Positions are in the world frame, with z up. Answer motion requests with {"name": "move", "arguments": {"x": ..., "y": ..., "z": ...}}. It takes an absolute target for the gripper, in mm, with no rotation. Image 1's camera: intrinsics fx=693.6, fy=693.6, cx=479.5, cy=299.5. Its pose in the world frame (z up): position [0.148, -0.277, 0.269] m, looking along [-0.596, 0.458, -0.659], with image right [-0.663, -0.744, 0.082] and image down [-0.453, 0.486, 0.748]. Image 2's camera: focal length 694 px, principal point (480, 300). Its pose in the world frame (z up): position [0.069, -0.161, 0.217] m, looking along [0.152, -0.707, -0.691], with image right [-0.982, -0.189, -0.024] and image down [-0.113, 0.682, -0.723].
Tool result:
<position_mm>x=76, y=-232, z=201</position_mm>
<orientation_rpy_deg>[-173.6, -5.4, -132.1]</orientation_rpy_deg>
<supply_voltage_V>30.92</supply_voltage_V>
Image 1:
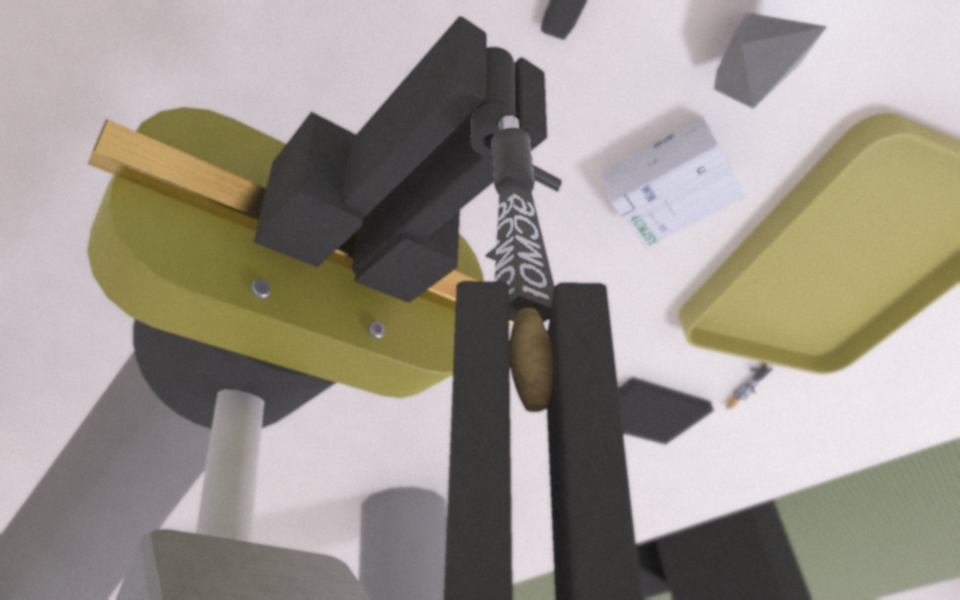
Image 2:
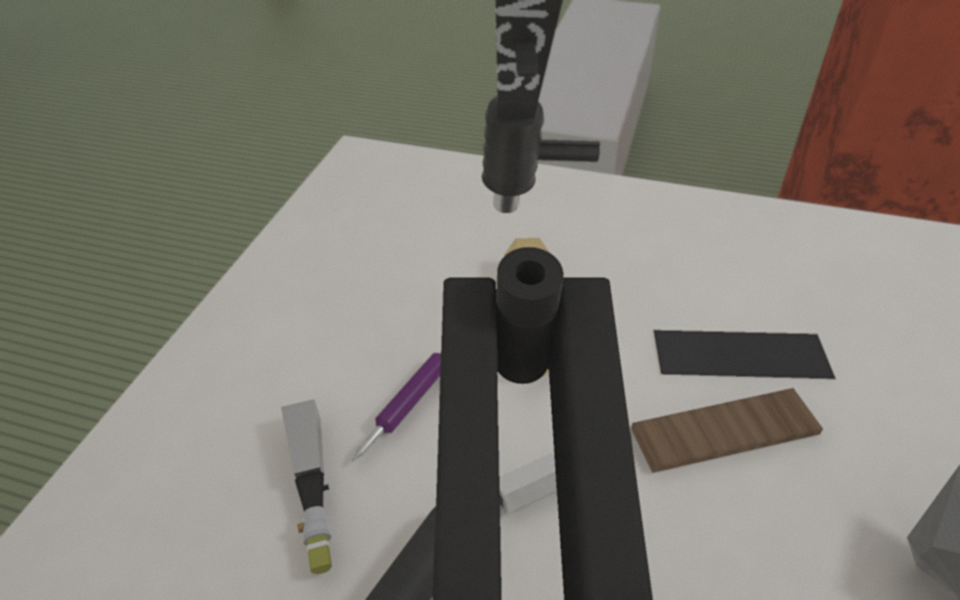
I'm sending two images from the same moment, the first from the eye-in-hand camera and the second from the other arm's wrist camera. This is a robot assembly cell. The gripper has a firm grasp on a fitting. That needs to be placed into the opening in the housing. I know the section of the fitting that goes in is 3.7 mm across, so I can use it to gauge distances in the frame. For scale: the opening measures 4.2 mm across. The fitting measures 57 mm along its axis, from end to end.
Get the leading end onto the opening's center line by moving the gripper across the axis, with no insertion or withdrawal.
{"name": "move", "arguments": {"x": 71, "y": -224, "z": 199}}

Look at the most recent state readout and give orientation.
[-173.6, -5.4, -132.1]
